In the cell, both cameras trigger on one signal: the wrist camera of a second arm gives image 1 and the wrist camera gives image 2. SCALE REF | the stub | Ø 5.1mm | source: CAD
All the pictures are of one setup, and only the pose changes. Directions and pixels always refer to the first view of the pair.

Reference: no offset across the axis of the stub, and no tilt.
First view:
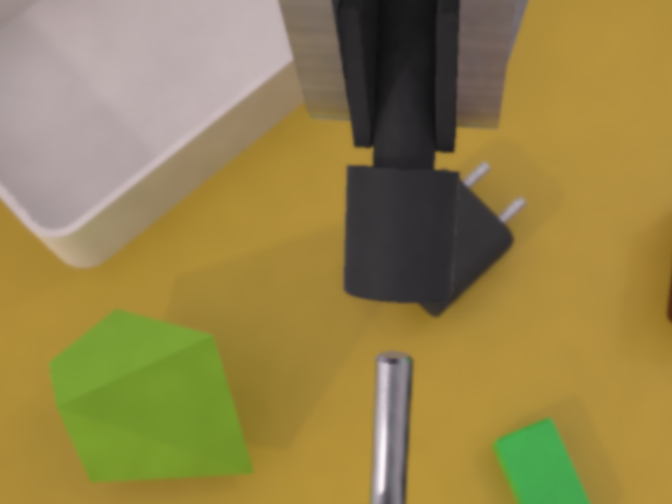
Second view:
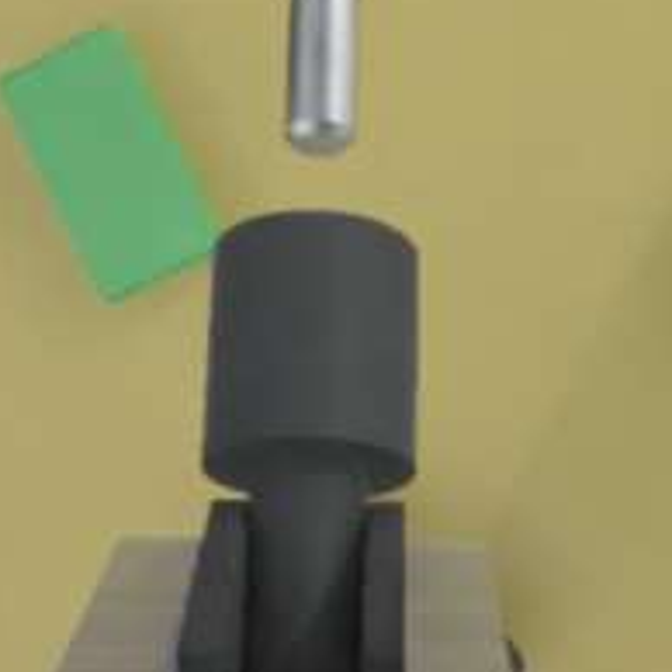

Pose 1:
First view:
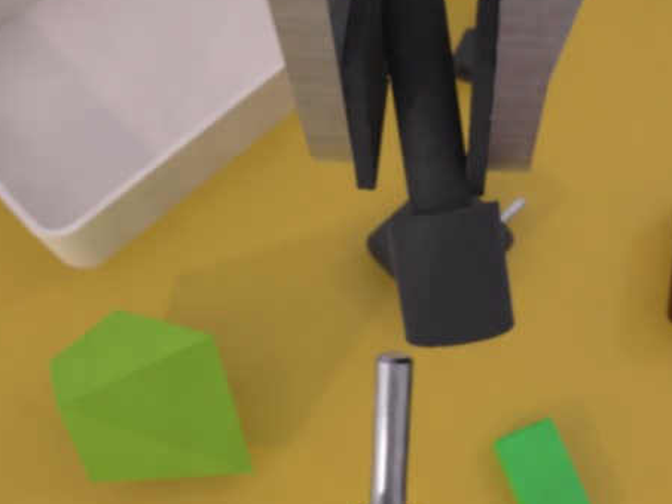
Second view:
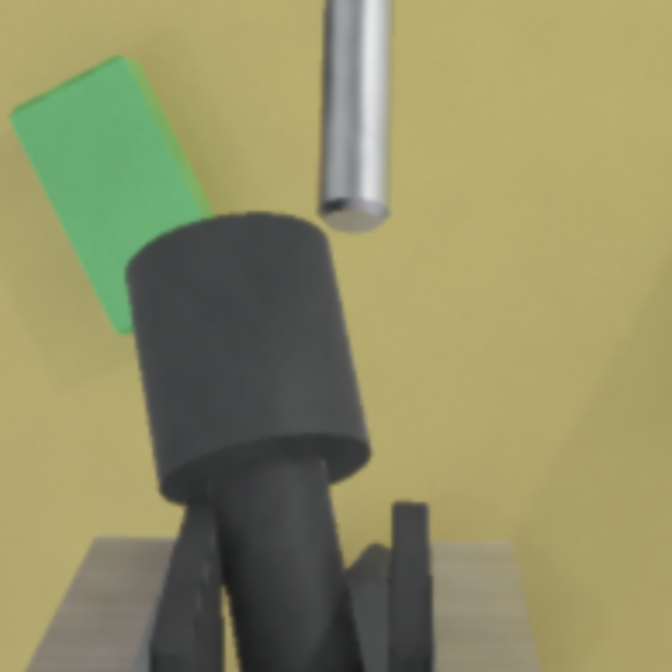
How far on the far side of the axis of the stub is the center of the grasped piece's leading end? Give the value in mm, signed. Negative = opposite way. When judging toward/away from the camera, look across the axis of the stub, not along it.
-2.5
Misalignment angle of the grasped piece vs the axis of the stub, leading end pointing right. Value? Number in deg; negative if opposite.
12
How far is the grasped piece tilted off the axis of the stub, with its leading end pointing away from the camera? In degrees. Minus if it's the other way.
-1

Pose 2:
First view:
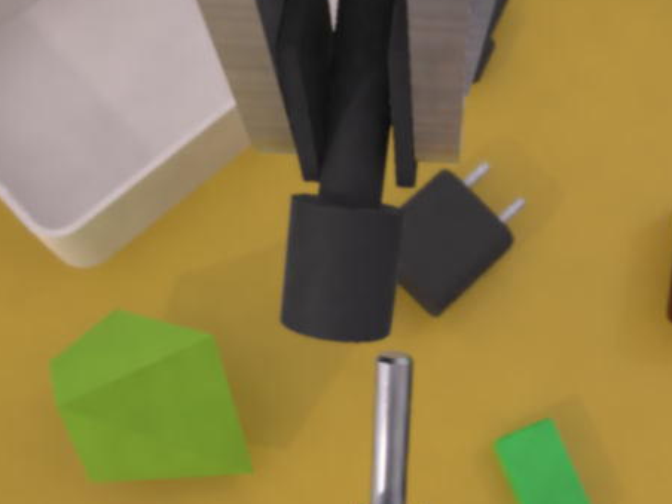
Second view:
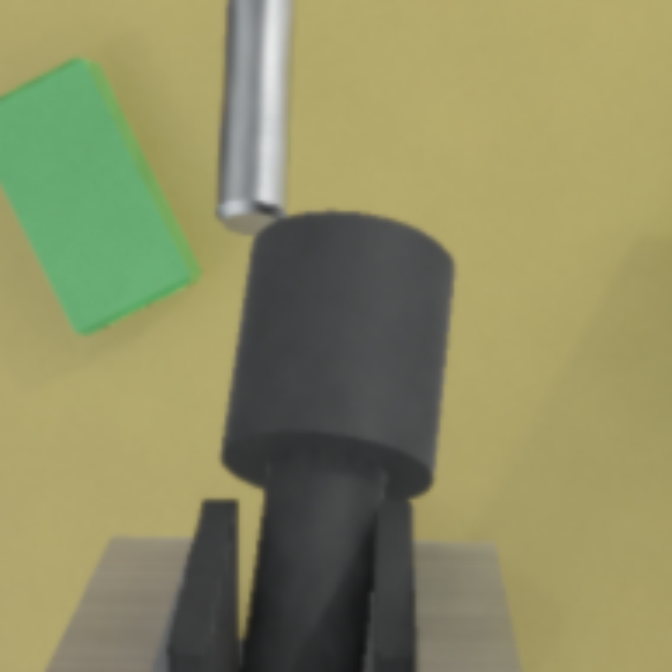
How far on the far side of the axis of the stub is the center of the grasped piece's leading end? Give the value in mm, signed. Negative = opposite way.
-2.5
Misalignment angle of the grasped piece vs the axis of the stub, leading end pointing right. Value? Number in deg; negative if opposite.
-5
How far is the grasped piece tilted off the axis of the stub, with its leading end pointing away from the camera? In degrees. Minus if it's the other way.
2

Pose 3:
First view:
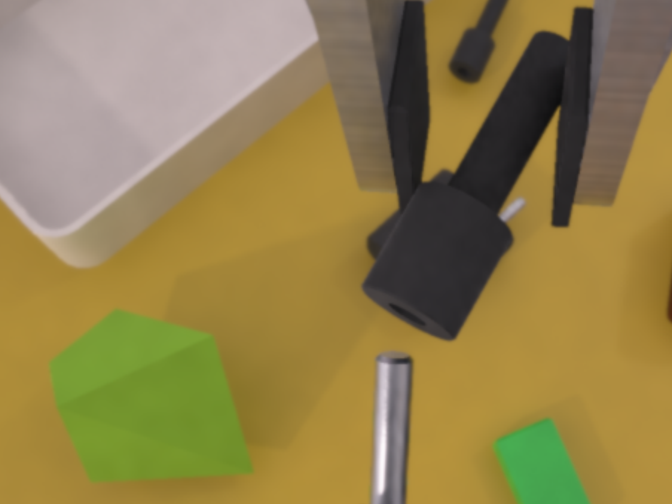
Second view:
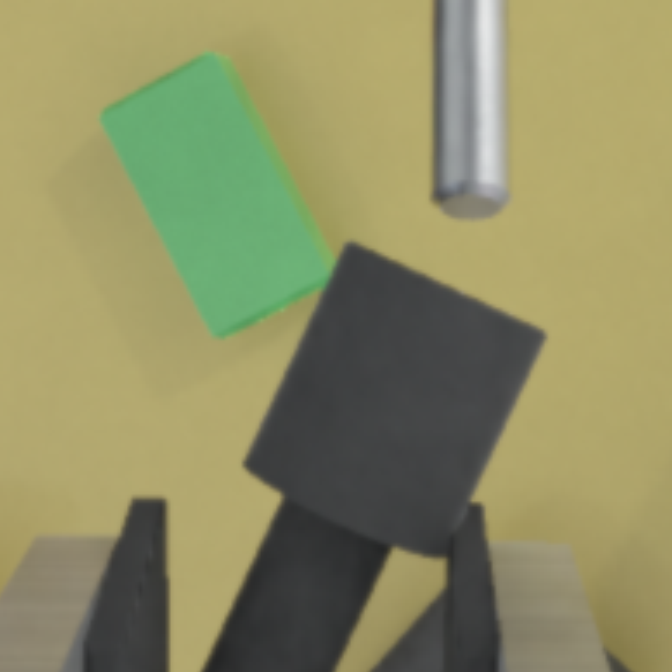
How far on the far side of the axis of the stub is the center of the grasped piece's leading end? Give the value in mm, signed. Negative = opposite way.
-0.3
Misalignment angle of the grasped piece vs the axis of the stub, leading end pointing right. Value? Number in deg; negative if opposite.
-27
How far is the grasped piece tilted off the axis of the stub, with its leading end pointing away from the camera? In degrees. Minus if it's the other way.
-21

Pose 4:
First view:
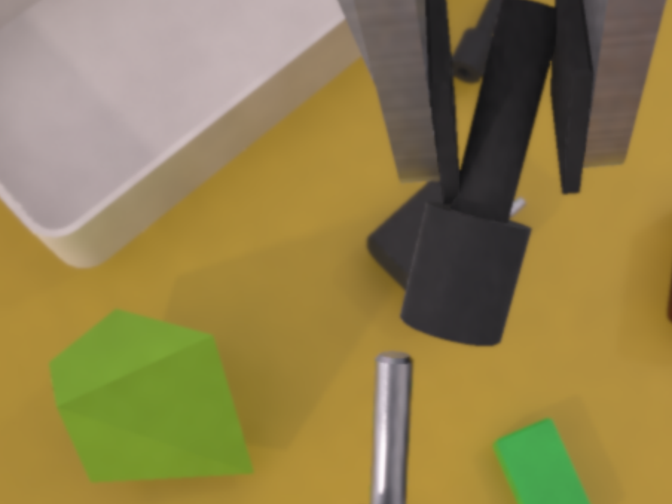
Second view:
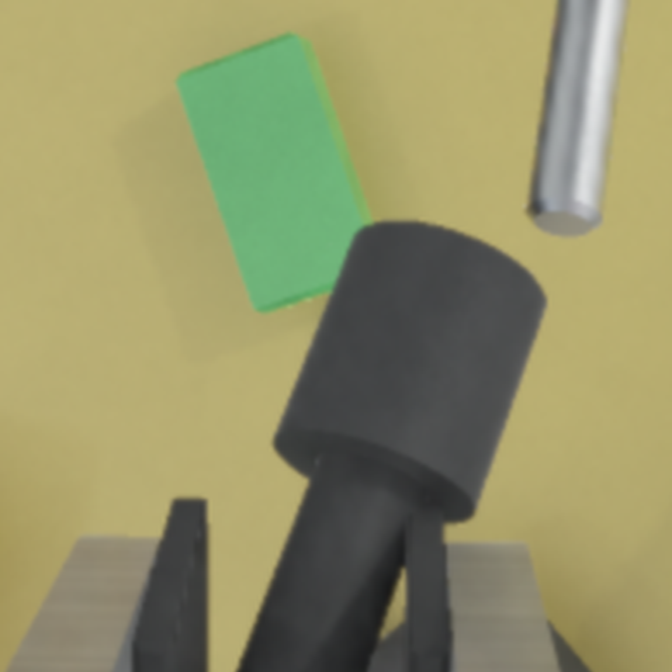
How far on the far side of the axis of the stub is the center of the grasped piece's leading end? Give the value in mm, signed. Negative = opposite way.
3.1
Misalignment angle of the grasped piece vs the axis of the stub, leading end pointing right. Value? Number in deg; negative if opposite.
-10
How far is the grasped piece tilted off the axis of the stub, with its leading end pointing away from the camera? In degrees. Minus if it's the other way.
1

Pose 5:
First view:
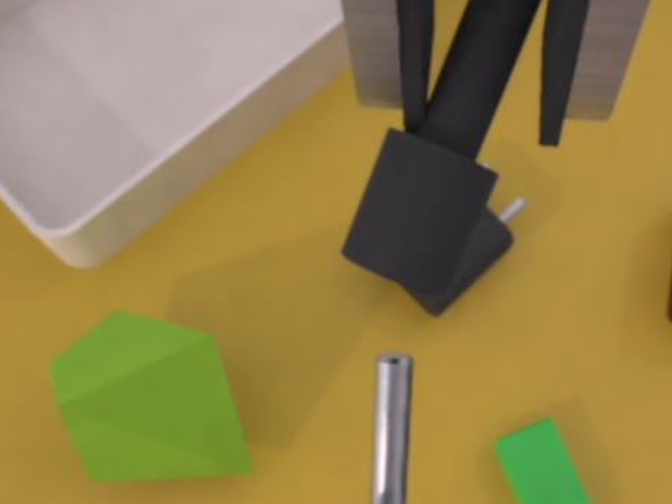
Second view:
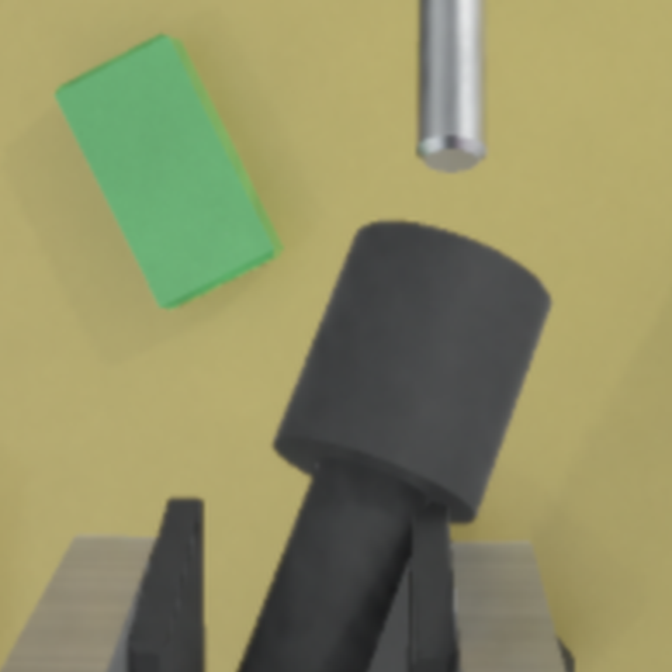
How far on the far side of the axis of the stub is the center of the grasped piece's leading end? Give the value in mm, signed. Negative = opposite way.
-6.3
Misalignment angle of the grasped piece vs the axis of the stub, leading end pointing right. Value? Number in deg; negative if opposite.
-19
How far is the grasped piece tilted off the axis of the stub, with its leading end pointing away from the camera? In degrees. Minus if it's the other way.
-3
